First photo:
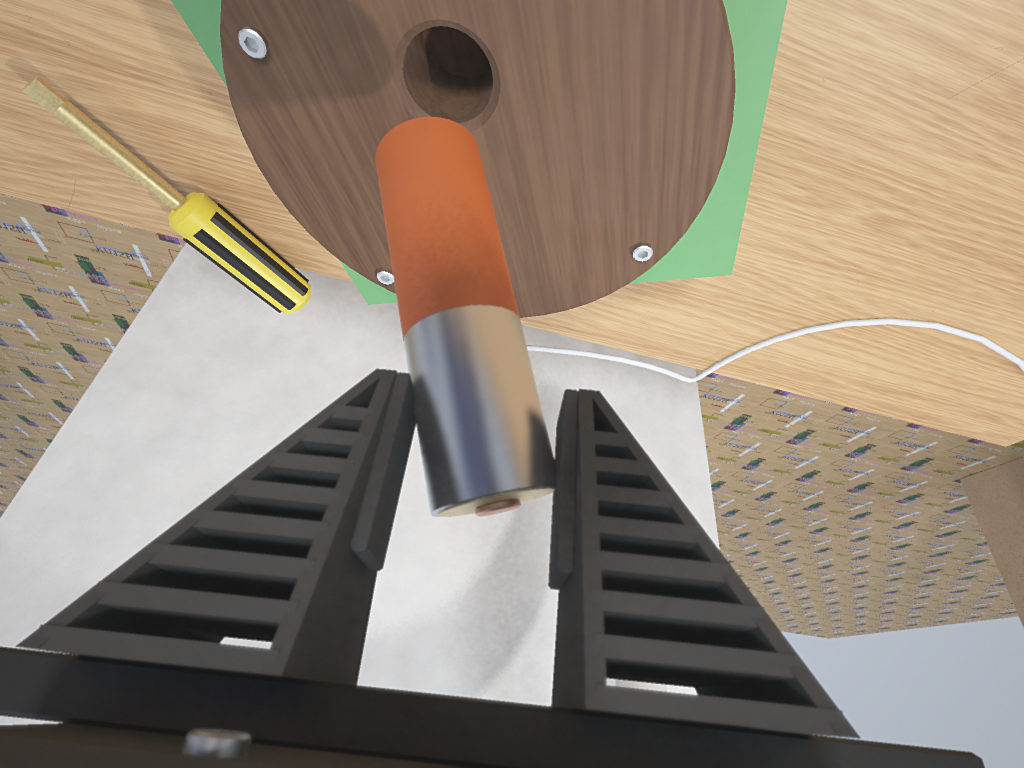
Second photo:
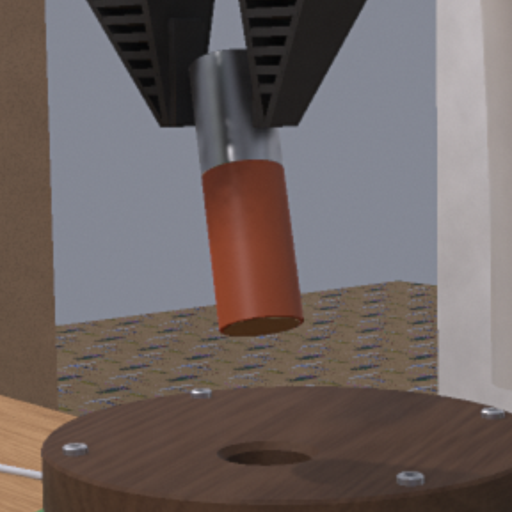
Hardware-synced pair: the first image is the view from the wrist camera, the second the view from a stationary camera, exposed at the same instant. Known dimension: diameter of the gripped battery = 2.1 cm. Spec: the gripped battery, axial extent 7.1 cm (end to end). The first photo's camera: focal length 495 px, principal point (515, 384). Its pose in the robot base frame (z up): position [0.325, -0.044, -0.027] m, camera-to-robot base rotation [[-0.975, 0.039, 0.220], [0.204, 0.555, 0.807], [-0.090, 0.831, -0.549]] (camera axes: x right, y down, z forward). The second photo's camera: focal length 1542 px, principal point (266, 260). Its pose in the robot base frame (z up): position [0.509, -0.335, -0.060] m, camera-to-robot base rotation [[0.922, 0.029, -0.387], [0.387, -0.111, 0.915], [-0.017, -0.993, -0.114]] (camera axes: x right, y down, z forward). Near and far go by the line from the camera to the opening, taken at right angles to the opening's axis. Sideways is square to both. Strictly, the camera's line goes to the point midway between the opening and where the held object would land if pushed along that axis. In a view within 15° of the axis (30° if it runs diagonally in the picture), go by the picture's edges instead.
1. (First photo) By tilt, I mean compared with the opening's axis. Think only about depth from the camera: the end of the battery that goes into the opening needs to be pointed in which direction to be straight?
Away from the camera
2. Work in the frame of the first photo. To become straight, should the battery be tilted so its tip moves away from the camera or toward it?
It should be tilted so its tip moves away from the camera.
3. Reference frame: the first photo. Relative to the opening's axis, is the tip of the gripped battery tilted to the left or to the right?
Left
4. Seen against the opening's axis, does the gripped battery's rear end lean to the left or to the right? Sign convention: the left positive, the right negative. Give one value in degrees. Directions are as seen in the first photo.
-22
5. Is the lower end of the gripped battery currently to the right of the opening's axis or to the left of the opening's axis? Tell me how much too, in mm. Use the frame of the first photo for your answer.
Right, 1.4 mm
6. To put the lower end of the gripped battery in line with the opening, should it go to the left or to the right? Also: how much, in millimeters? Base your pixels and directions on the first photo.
Left, 1.4 mm
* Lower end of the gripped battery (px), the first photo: (428, 159)
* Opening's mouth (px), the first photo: (446, 82)
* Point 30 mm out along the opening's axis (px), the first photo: (422, 155)
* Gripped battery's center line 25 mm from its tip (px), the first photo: (449, 263)
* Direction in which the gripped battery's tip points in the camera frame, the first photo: [-0.21, -0.92, 0.32]
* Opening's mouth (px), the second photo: (268, 452)
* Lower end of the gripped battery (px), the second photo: (261, 327)
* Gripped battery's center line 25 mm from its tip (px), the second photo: (249, 230)
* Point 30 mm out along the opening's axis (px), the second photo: (266, 333)
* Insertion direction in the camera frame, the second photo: [0.02, 0.99, 0.11]
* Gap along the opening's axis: 31.3 mm
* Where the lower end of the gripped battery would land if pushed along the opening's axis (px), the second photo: (263, 451)
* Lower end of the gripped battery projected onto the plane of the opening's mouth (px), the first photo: (452, 82)
